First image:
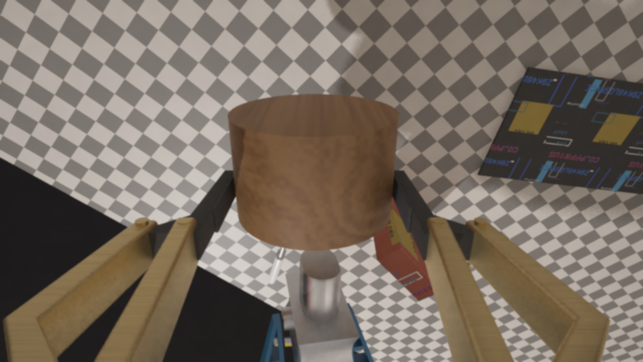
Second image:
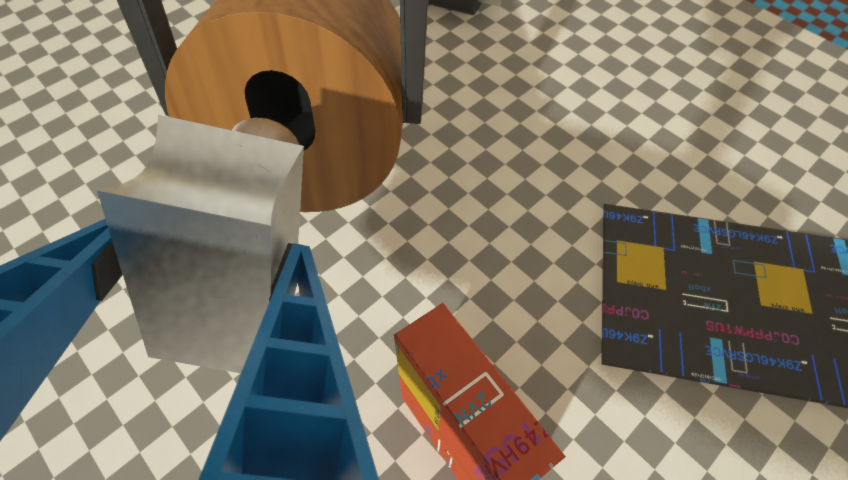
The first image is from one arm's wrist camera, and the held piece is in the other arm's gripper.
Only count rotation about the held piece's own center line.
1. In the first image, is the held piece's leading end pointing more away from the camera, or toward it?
Toward
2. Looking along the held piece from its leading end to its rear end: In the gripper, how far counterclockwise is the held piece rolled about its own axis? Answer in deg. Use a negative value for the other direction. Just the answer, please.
0.0
